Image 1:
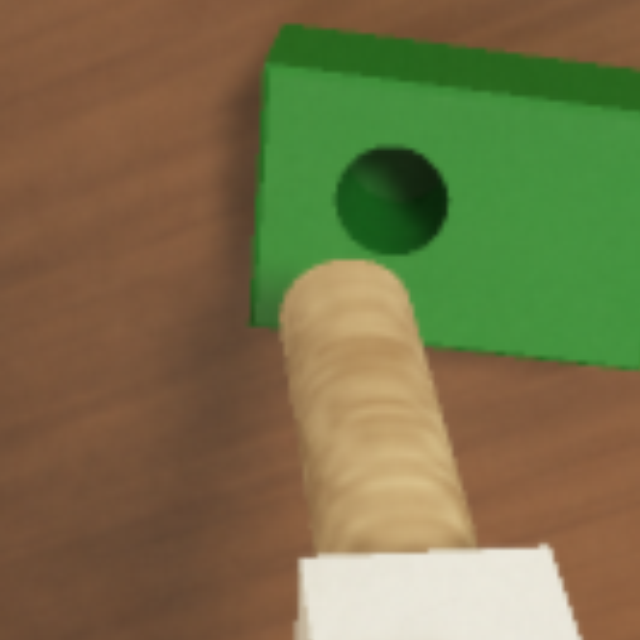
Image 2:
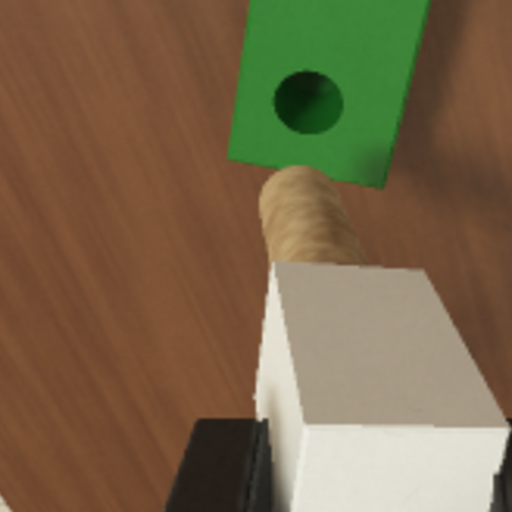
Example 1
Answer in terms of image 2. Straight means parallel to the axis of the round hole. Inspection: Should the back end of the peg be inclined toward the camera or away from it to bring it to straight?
The back end should be inclined 11° away from the camera.
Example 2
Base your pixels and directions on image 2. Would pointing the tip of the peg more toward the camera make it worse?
No
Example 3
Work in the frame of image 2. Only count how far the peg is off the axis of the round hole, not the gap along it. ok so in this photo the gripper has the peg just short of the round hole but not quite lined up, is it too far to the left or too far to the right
too far to the right
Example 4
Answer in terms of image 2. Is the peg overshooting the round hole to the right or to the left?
right
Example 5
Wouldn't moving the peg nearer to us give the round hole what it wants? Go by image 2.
Yes
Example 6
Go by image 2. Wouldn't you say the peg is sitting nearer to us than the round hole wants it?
No
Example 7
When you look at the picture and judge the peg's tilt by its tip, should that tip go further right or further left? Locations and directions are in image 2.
The tip should go further right.
